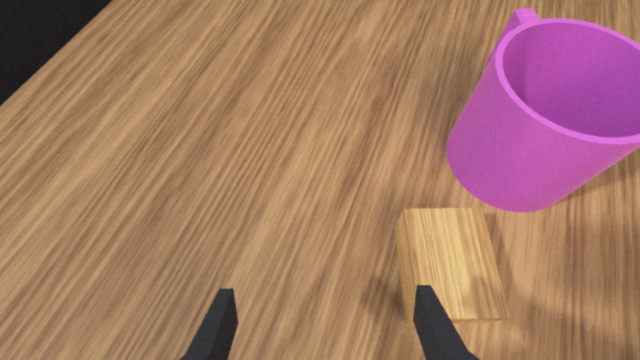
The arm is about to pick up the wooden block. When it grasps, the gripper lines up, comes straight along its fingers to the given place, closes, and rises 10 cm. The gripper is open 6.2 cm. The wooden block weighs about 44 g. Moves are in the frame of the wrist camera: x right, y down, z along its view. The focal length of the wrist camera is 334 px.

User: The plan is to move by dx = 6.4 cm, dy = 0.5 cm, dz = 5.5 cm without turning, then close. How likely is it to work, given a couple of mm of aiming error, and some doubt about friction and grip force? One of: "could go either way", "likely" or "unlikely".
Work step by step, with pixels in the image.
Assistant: Open fingertips: (388, 275) and (509, 273)
Their height above the table: 2.9 cm
Way in: clear.
The fingers overlap it by 1.0 cm from their tips.
Width at the pads: 4.3 cm
Once gripped, the pads press on it head-on.
Weight: about 44 g
Center of mass: (444, 265)
The pads can hold that.
Answer: likely
